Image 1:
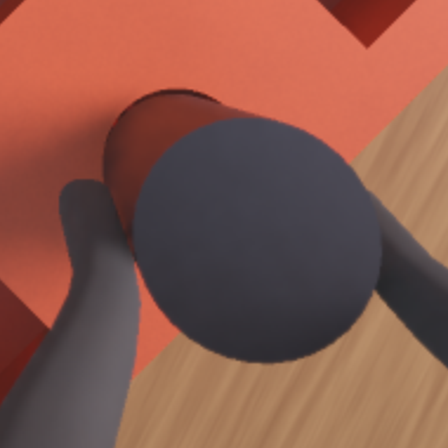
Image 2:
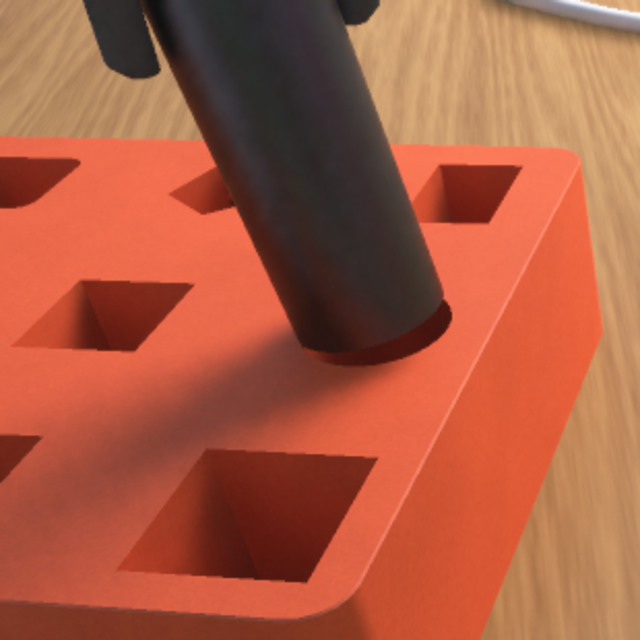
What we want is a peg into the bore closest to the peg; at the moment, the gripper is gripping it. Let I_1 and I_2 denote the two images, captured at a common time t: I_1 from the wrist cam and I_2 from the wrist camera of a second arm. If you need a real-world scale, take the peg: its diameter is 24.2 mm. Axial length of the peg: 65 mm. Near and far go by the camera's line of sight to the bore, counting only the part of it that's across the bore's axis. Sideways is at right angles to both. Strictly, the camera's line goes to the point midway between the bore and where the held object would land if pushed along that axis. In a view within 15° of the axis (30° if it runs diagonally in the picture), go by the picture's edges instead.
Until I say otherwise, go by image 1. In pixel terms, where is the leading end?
[178, 169]
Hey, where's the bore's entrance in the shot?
[177, 162]
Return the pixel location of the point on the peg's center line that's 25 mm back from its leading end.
[199, 189]
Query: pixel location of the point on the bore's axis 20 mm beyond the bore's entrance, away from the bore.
[207, 191]
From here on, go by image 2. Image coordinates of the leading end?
[370, 311]
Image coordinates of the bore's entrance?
[376, 324]
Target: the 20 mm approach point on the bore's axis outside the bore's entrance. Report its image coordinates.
[344, 209]
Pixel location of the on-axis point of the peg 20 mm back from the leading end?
[321, 194]
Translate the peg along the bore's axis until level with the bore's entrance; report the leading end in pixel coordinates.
[374, 327]
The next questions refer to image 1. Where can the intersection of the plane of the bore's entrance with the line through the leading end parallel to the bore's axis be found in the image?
[174, 166]
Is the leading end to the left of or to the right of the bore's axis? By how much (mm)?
0.5 mm left
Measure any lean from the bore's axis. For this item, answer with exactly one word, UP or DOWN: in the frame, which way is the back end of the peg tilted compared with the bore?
UP
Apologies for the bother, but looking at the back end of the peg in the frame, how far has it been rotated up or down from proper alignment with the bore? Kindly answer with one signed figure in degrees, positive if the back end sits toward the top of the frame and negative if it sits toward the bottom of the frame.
+6°
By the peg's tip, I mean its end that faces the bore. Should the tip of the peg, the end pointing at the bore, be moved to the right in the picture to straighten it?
No
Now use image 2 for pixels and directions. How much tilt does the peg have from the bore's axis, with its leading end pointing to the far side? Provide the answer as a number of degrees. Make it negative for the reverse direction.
-4
